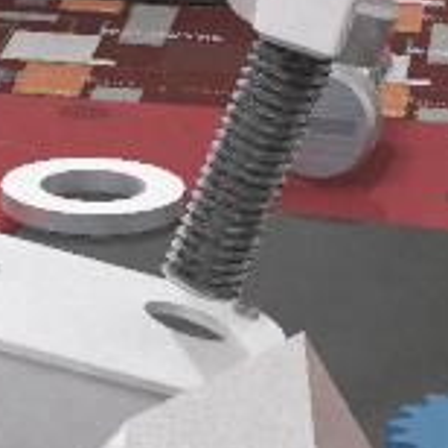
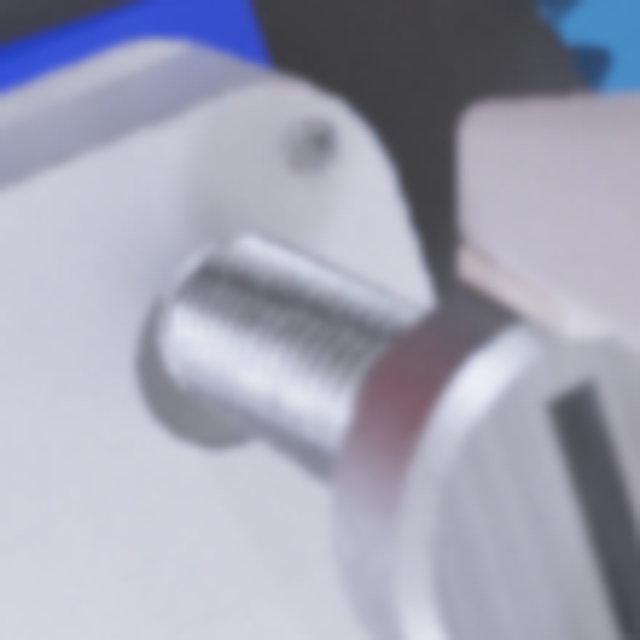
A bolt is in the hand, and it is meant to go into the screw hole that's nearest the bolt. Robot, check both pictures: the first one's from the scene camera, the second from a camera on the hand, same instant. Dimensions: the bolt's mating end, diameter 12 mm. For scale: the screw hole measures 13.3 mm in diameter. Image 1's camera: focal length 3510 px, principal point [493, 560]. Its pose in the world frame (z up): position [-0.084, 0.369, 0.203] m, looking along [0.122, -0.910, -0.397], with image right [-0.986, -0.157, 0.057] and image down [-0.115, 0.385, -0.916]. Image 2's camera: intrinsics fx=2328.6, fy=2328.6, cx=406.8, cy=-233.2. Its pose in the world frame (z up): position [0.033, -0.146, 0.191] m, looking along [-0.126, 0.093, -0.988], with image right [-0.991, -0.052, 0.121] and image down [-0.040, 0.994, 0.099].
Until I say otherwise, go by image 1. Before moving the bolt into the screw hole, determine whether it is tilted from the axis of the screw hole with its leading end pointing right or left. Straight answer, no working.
Left

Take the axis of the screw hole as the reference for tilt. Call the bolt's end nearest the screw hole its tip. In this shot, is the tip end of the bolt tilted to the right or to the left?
It's tilted to the left.

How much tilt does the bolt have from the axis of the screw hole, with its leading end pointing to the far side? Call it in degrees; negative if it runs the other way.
+1

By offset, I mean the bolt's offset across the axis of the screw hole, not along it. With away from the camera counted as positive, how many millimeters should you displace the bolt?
-3.6 mm

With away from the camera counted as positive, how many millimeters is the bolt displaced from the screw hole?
3.6 mm
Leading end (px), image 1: [198, 284]
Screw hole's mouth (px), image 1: [188, 320]
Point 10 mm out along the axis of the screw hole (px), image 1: [210, 256]
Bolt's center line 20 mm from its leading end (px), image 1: [251, 158]
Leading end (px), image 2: [238, 318]
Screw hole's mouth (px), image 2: [226, 354]
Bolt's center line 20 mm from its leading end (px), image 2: [366, 390]
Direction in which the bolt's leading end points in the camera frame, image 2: [-0.45, -0.01, 0.89]
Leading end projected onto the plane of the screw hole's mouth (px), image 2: [217, 304]
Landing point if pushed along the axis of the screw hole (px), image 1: [188, 313]

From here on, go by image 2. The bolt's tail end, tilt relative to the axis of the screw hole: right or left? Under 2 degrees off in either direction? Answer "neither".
Right

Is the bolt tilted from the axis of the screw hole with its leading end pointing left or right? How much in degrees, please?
4 degrees left
